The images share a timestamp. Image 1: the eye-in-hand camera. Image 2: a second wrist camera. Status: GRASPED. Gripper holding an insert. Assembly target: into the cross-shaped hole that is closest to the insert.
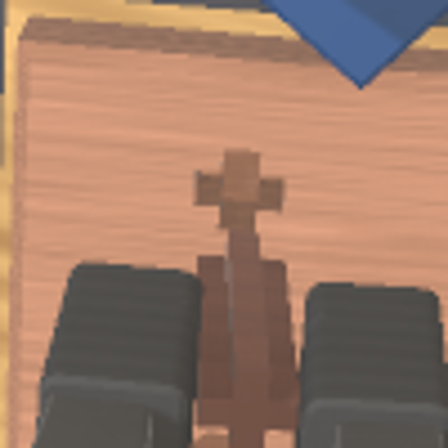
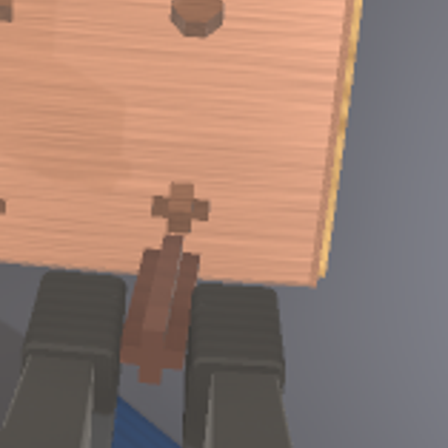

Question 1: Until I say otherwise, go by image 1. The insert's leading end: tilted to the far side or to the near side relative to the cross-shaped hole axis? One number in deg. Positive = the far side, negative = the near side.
-0.1

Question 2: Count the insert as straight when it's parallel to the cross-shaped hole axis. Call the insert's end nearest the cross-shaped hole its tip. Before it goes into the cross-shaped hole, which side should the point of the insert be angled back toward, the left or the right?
It should be angled back toward the right.

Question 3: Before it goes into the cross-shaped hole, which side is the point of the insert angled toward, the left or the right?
It's angled toward the left.
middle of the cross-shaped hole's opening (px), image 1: [239, 191]
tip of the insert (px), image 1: [240, 270]
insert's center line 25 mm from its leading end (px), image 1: [248, 409]
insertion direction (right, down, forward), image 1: [0.01, -0.20, 0.98]
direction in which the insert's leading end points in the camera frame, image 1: [-0.06, -0.21, 0.98]
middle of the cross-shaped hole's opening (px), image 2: [180, 208]
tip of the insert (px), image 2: [171, 259]
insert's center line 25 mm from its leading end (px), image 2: [151, 353]
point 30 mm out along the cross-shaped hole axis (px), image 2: [175, 307]
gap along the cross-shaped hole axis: 1.74 cm
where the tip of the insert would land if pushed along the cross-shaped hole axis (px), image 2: [175, 206]
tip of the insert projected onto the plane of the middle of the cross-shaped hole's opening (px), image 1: [247, 195]
